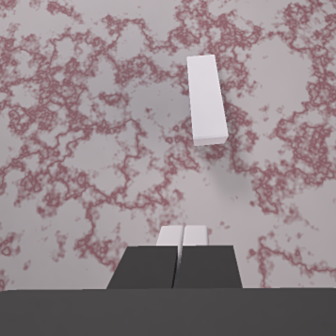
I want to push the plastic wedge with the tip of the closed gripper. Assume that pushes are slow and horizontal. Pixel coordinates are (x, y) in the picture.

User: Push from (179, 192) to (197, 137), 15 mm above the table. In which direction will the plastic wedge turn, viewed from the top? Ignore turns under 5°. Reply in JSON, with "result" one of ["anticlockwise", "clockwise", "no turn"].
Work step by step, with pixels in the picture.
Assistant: In the picture, it goes mostly up.
The center of mass is at (206, 108).
The push's line passes through the center of mass.
Pushing up, through the center of mass, slides it with almost no turn.
Answer: {"result": "no turn"}
